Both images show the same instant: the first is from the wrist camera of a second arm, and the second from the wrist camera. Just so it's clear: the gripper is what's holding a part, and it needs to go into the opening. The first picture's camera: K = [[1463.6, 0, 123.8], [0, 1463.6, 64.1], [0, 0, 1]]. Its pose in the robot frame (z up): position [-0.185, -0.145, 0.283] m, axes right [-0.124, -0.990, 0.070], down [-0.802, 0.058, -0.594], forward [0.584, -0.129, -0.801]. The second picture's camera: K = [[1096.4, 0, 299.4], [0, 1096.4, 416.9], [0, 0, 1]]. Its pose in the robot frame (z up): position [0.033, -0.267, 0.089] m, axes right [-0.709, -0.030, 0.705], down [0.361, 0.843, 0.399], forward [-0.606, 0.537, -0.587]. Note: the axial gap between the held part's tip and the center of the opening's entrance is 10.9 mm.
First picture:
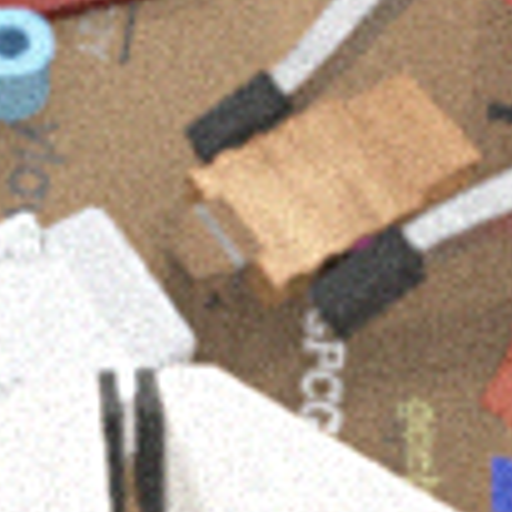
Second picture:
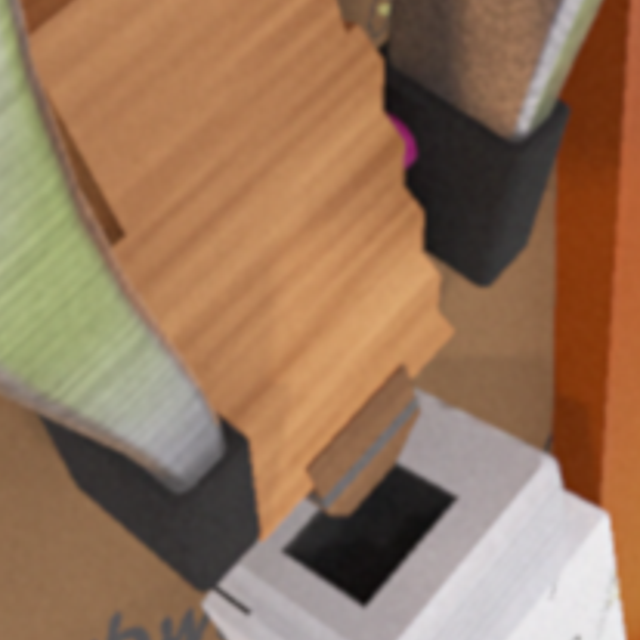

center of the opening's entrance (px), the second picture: (369, 524)
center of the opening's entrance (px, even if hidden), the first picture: (133, 292)
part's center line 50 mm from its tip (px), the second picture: (203, 133)
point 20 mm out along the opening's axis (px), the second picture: (326, 428)

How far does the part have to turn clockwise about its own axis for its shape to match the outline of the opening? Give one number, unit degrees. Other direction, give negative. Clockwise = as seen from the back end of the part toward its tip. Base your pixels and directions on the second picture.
0
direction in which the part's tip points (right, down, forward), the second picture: [0.28, 0.60, 0.75]

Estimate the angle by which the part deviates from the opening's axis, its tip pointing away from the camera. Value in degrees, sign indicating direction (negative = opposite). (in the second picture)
0

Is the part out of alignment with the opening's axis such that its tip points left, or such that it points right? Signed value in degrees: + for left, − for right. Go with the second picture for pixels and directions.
0
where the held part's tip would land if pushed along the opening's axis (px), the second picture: (374, 524)
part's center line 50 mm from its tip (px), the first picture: (370, 163)
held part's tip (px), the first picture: (179, 268)
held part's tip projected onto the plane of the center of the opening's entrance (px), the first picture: (134, 293)
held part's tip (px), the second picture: (352, 475)

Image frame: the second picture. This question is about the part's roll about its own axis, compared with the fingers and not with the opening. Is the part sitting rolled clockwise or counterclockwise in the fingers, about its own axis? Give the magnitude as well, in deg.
0 degrees

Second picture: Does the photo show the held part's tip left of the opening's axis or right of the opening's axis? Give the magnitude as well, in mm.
right, 0.6 mm
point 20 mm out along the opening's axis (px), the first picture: (214, 248)
